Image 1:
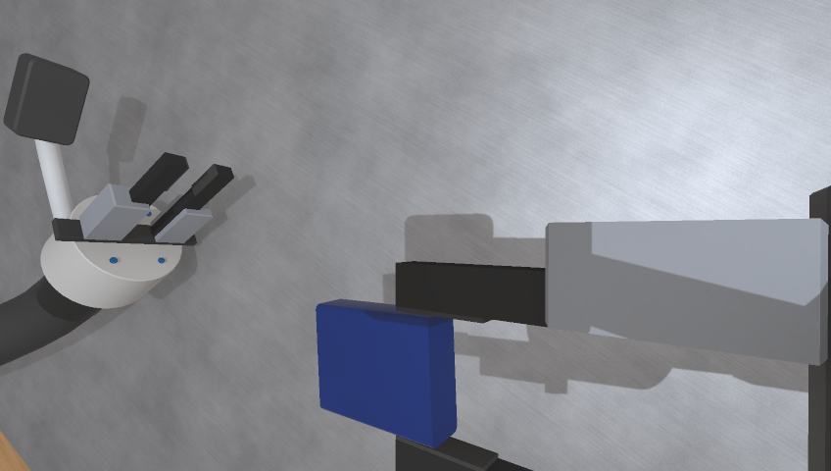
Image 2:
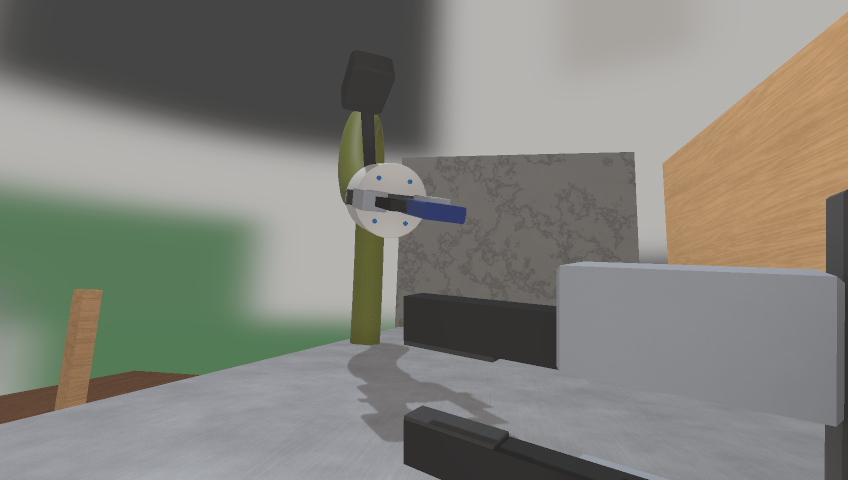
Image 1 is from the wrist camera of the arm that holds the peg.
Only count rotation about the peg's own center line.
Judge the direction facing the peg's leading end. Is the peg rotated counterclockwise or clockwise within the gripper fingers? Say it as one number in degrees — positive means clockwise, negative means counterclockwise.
+2
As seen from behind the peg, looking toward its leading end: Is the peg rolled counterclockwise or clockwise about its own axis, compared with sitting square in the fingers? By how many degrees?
counterclockwise, 2°
